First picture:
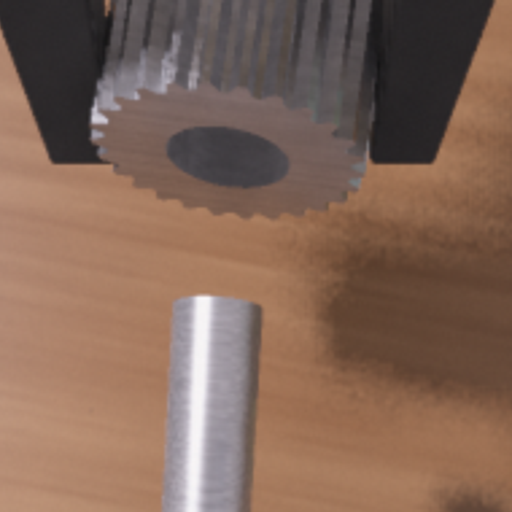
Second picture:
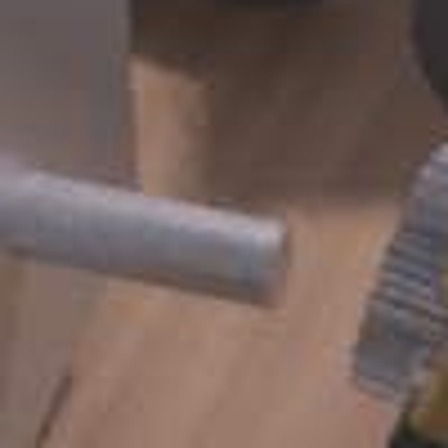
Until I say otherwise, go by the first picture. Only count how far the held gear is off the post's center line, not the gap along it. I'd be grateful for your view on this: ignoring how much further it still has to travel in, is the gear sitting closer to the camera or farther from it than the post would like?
closer
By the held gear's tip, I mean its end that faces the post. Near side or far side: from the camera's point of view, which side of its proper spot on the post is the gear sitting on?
Near side
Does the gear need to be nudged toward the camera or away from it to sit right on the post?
Away from it
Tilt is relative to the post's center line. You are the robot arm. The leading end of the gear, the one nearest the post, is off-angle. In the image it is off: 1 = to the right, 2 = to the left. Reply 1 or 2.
2
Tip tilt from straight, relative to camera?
9° toward the camera.
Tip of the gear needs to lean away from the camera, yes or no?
Yes
